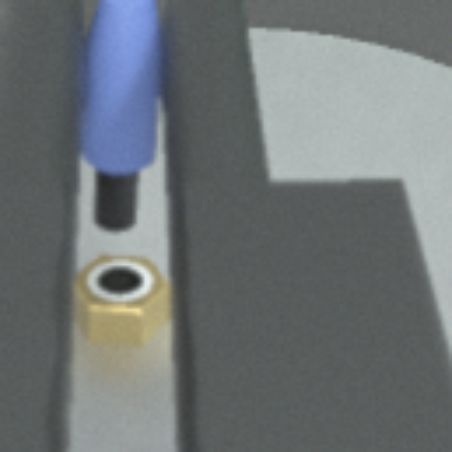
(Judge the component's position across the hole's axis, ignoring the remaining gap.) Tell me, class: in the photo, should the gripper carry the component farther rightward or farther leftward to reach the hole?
It should carry it farther rightward.

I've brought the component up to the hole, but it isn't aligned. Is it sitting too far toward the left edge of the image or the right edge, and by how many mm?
The left edge, 0.7 mm

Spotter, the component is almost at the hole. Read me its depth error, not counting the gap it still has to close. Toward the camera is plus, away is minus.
-1.5 mm

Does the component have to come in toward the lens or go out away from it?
in

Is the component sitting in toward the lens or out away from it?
out

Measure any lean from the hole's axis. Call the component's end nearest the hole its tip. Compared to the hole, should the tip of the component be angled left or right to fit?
Right.

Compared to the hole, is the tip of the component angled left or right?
Left.

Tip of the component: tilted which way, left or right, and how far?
3° to the left
